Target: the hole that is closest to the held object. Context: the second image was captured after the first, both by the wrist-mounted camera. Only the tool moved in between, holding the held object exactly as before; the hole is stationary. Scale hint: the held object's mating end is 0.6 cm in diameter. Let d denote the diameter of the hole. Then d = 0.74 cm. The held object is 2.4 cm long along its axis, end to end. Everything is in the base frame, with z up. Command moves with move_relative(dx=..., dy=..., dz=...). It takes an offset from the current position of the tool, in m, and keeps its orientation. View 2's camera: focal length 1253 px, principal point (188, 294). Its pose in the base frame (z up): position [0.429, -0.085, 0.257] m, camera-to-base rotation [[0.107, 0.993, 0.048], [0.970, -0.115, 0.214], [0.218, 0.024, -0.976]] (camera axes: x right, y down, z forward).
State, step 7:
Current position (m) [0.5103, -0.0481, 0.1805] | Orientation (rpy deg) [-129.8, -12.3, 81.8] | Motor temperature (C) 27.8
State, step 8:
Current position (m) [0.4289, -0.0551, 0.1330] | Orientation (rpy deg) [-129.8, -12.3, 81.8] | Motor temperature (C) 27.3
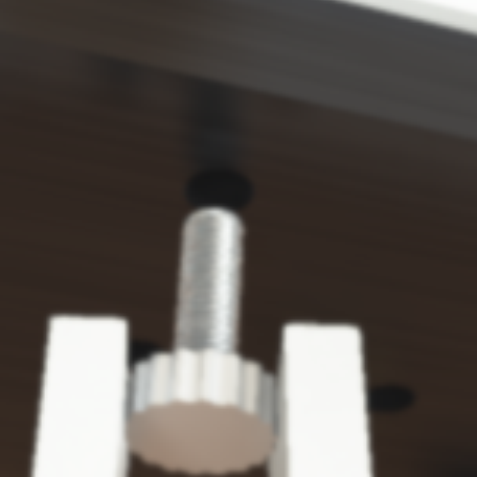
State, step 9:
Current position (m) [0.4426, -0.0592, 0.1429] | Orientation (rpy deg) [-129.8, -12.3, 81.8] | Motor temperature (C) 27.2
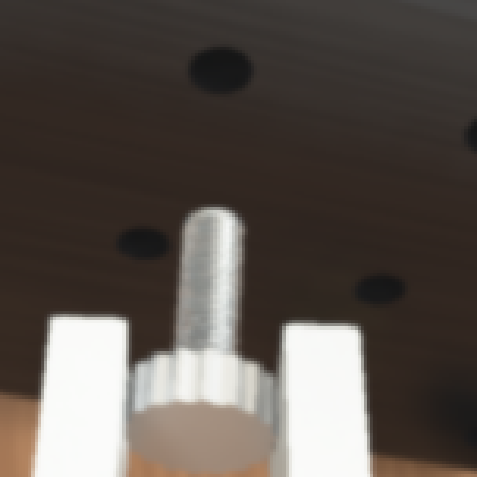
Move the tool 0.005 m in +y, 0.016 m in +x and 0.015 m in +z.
move_relative(dx=0.0160, dy=0.0050, dz=0.0150)
